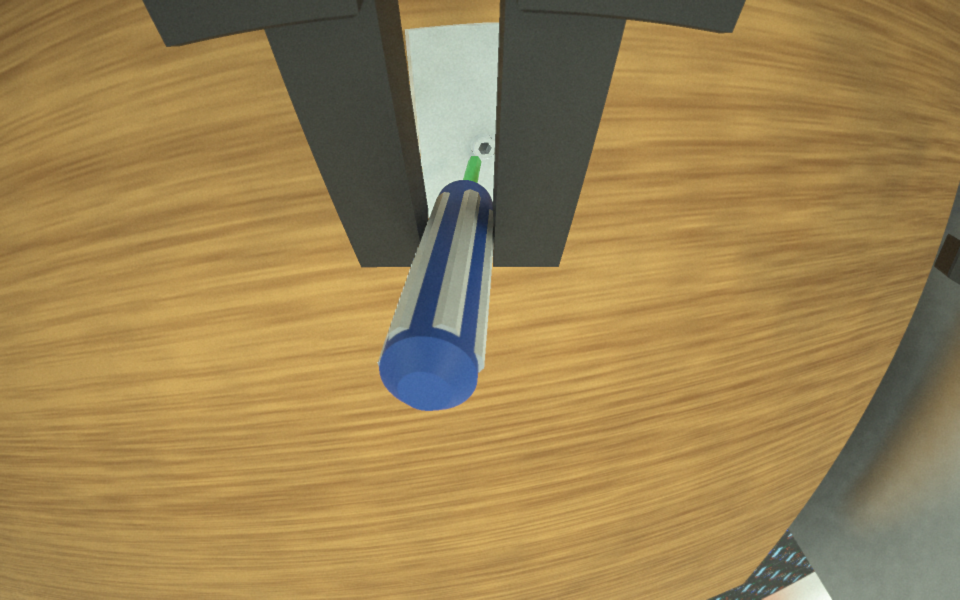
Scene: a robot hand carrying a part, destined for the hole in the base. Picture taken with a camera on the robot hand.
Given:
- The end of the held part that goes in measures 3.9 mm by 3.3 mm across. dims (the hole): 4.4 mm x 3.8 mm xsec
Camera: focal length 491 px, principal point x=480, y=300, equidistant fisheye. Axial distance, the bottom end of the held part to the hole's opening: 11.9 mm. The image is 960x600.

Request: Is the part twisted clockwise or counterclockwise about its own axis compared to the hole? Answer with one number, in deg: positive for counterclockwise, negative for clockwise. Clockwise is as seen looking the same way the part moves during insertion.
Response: -3
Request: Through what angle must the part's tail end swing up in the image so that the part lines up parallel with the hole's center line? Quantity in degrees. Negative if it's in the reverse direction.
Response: 1
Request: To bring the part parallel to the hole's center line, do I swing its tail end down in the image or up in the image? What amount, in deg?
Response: Up, 1°
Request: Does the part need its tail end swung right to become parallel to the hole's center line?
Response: Yes
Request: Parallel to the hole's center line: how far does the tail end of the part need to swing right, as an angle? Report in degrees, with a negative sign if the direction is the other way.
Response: 14
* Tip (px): x=474, y=161
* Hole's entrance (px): x=484, y=148
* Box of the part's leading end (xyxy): [468, 155, 481, 166]
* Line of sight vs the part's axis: 18°
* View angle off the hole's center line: 19°
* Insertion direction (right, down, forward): [-0.19, -0.53, 0.83]
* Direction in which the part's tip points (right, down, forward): [0.06, -0.55, 0.83]
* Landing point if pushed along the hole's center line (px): x=467, y=150
